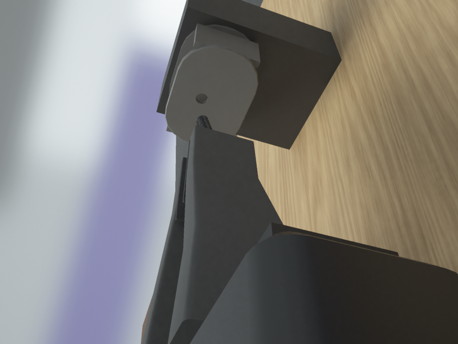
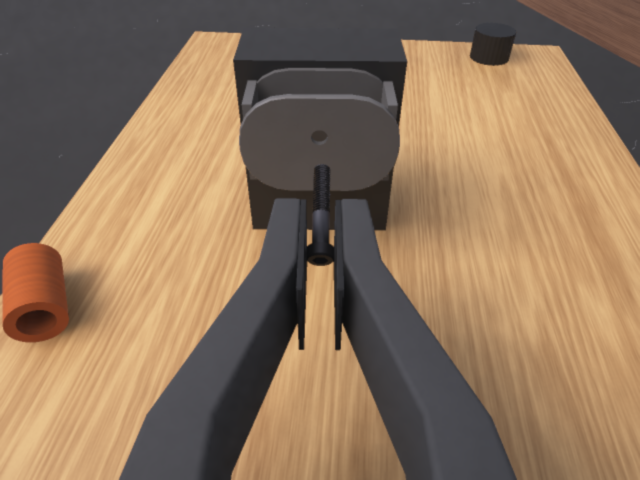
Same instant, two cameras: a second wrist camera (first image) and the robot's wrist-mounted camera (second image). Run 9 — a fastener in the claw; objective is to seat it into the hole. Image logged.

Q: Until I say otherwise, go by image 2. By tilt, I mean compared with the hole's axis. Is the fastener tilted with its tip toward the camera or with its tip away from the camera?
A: It's tilted 19° with its tip toward the camera.
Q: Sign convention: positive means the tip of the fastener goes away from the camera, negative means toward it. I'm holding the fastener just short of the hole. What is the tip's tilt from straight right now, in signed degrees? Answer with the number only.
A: -19
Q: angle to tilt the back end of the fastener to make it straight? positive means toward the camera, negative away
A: +19°
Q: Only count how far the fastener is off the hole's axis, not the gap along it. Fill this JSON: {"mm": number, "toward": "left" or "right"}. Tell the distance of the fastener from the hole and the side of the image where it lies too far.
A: {"mm": 0.9, "toward": "right"}
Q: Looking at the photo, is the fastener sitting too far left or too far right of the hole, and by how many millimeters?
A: Too far right, 0.9 mm
